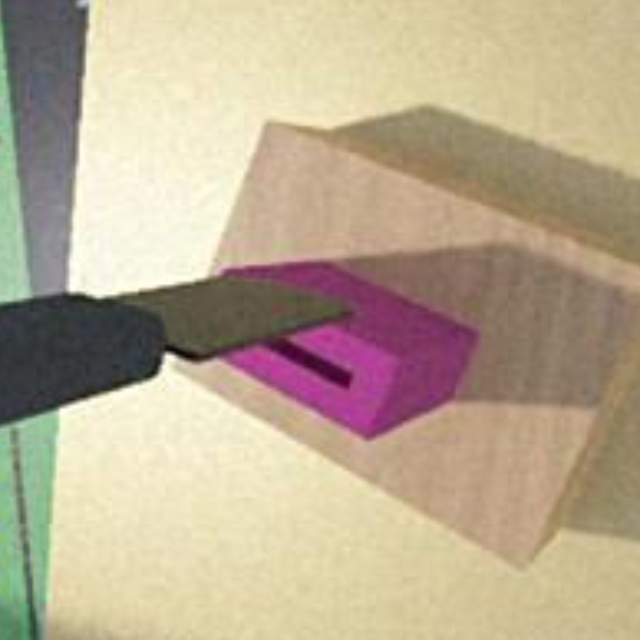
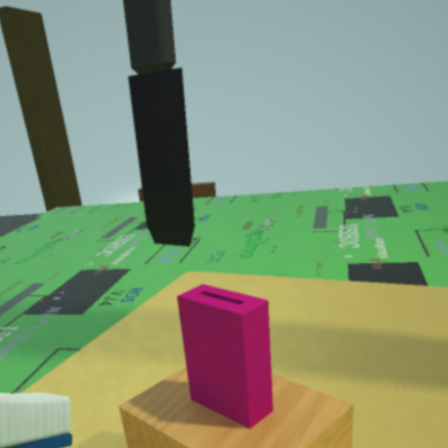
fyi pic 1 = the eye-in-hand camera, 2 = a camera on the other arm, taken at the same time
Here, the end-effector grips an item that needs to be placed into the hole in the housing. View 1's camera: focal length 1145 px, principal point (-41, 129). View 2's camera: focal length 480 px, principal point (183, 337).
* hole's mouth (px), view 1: (291, 351)
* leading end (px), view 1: (303, 291)
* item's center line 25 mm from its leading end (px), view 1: (240, 305)
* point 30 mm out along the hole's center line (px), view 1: (226, 367)
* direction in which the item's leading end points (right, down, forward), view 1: [0.62, 0.02, 0.78]
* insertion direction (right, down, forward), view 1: [0.61, 0.06, 0.79]
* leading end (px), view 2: (172, 245)
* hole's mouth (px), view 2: (220, 297)
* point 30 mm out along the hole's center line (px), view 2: (214, 230)
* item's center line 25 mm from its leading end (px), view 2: (165, 180)
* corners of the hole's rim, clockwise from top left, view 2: (197, 293), (203, 290), (245, 301), (239, 304)
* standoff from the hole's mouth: 28 mm
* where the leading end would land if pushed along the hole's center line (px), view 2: (180, 308)
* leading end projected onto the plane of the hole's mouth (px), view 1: (358, 283)
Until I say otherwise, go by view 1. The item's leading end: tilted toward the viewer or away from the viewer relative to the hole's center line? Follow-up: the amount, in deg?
1 deg toward
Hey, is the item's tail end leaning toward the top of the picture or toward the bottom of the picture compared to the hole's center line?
down
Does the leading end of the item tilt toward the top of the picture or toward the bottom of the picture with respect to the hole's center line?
up
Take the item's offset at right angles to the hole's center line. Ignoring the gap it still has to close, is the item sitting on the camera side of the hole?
Yes
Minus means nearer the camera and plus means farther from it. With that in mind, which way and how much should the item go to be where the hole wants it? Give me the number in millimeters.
+16 mm
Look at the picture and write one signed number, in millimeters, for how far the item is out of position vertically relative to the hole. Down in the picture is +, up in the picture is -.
-10 mm
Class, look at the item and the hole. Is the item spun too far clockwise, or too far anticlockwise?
anticlockwise
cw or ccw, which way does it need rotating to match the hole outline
cw
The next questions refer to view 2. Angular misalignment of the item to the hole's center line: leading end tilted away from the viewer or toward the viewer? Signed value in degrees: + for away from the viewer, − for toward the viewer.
-1
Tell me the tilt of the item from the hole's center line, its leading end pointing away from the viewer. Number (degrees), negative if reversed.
-1
